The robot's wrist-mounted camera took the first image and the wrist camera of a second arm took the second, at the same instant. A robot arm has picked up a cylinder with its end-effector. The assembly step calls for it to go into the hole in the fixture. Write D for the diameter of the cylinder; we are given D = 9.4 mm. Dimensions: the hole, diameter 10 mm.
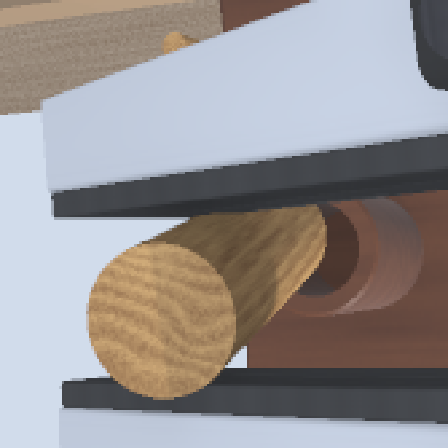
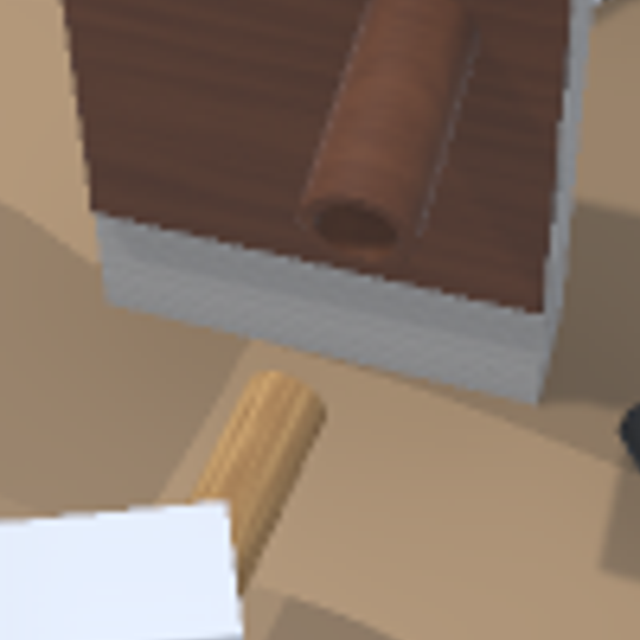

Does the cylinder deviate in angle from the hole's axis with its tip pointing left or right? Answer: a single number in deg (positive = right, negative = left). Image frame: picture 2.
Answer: 7
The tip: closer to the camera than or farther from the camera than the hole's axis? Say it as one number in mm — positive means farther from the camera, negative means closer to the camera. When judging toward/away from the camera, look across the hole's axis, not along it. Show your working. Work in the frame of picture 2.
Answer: Picture 2: tip at (285, 402), hole at (356, 231)
Picture 1: tip at (275, 235), hole at (314, 248)
Let g be the gap along the axis, d the offset away from picture 2's camera, and s the offset to the right in picture 2
s ≈ -1.8 mm
In picture 2 it looks 19.7 mm out along the axis: 0.84 g + 0.54 d = 19.7
In picture 1 it looks -1.0 mm across the axis (down is positive): -1.0 d - 0.06 s = -1.0
Solving: g = 22.7 mm, d = 1.1 mm
So: 1.1
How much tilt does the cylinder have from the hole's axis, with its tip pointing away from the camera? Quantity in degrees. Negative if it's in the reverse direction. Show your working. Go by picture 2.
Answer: If it were straight, the cylinder would be seen about 62° from end-on
It's seen about 54° from end-on
Its rear end leans 62 - 54 = 8° closer to the camera, so its tip points farther from the camera
So: 8
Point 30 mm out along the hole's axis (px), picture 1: (231, 244)
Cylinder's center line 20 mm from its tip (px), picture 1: (232, 268)
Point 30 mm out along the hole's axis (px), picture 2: (284, 462)
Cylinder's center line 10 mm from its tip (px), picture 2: (251, 473)
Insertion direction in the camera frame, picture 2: [0.27, -0.70, 0.66]
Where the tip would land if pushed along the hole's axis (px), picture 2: (340, 231)
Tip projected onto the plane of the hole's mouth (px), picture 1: (331, 240)
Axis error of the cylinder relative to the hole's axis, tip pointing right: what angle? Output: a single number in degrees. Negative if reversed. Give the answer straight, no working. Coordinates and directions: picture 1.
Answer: -6
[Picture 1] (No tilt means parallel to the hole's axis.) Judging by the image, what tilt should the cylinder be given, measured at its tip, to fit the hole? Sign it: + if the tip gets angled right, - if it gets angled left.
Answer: 6°
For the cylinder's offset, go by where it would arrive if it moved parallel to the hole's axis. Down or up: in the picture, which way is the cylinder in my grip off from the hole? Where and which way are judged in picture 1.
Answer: up
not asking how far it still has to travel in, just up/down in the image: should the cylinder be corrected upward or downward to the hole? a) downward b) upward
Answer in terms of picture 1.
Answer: a
